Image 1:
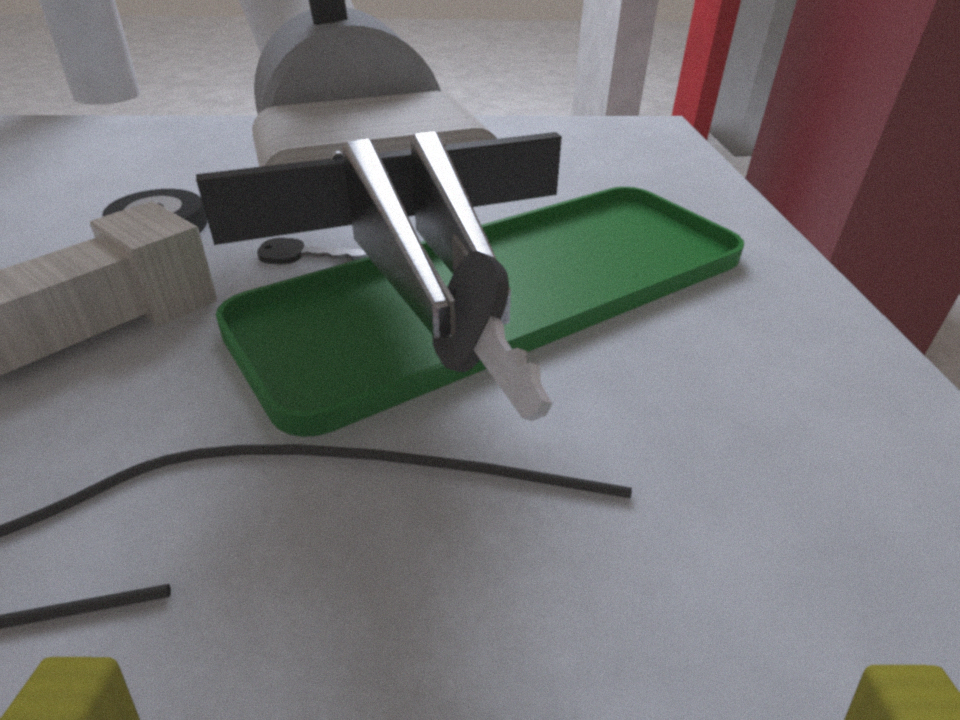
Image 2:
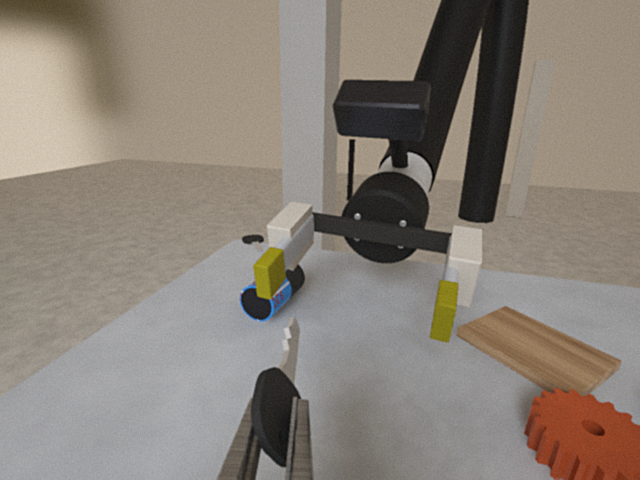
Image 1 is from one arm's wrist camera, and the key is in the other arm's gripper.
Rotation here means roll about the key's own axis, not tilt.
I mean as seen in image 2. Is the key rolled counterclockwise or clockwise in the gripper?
Counterclockwise

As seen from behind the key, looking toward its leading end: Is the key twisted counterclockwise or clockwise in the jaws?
Counterclockwise

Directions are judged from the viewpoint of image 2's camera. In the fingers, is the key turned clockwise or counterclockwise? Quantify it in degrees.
Counterclockwise, 29.8 degrees
